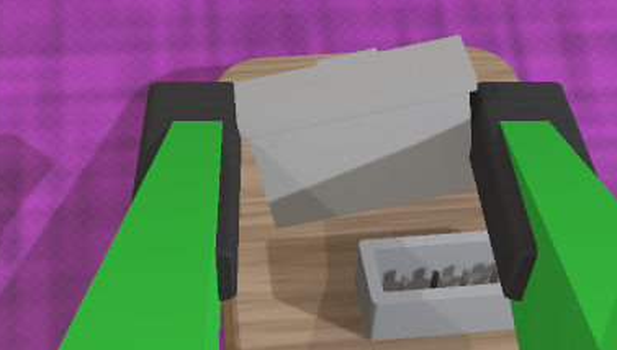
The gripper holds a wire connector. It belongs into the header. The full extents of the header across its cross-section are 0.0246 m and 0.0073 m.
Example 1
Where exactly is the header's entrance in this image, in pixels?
[468, 263]
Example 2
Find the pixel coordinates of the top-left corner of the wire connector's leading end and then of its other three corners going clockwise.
[272, 190], [460, 152], [473, 191], [276, 230]
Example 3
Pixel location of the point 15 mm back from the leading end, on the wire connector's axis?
[353, 101]
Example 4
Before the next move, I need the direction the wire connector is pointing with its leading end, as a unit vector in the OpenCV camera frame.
[0.20, 0.68, 0.70]
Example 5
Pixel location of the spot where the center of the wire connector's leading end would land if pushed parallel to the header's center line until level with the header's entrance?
[360, 260]
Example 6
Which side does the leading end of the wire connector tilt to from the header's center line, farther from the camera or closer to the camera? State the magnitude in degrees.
Farther, 4°
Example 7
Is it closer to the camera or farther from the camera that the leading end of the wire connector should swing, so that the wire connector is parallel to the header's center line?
Closer
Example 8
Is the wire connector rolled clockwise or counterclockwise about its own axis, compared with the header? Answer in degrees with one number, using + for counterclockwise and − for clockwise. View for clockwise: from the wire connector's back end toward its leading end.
-1
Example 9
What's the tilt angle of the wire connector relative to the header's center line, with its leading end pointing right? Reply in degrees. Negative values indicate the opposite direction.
11
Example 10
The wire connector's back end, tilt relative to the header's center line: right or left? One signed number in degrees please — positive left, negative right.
11
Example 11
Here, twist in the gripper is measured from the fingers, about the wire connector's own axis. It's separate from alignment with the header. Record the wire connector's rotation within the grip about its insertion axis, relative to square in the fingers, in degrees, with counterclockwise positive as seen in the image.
+5°
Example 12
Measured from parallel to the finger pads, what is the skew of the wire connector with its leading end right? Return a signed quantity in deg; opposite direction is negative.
12
